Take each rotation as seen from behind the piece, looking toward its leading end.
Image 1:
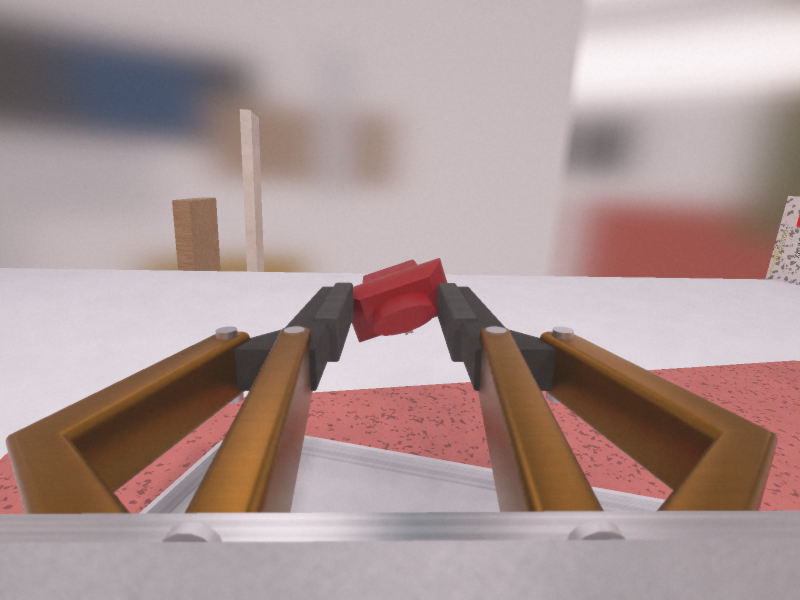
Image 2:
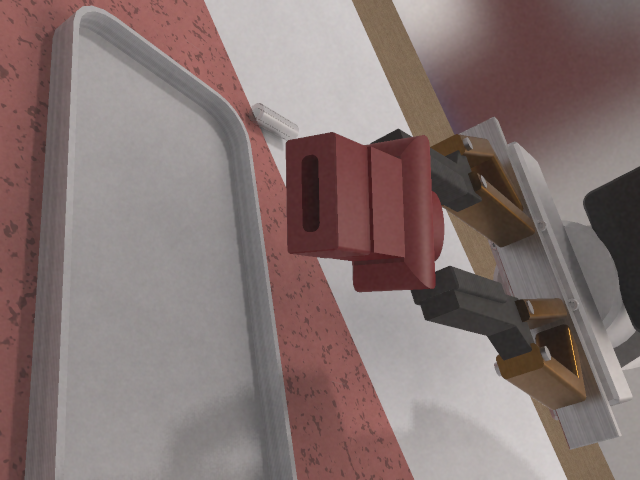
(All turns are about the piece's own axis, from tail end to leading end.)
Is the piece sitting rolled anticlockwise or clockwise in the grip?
Anticlockwise
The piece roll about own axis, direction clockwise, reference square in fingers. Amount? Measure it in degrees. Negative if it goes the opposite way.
-18
